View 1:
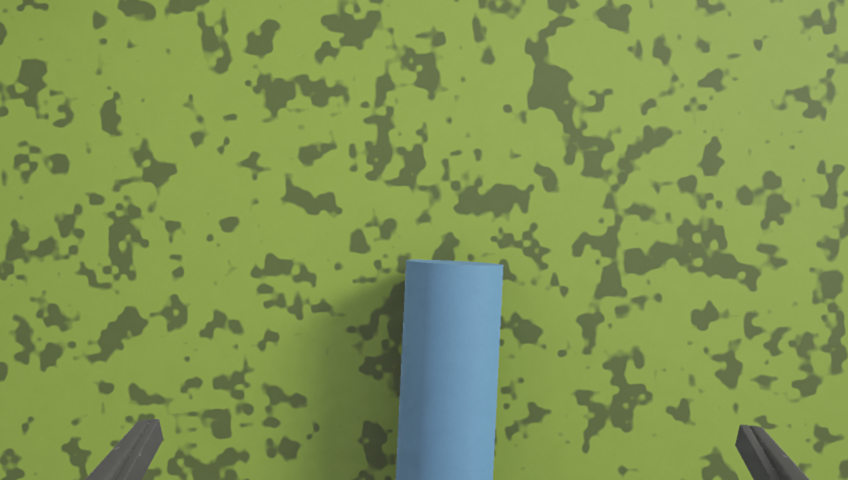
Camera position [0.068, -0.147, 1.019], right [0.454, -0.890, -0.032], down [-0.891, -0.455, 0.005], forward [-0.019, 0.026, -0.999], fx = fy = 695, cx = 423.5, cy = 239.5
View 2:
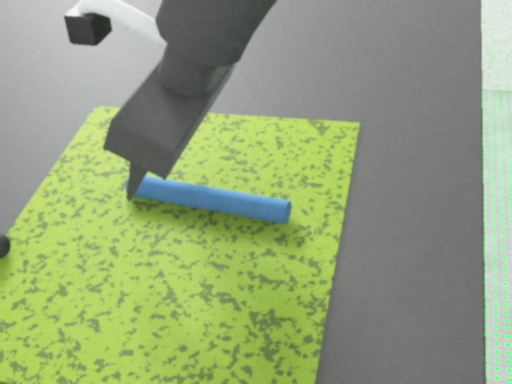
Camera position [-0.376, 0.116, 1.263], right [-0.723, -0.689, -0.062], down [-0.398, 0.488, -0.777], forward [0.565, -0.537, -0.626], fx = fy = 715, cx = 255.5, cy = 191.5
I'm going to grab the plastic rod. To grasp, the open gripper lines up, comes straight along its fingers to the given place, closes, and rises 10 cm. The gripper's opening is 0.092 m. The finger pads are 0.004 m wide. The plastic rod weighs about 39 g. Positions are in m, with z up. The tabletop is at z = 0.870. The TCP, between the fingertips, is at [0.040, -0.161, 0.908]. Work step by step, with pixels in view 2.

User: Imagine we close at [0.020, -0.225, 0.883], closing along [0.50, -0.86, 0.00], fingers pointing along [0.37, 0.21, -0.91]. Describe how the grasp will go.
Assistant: Open fingertips: [211, 193] and [238, 132]
Their height above the table: 0.013 m
Way in: a finger hits the plastic rod at [214, 189].
Answer: A finger hits the plastic rod on the way in.
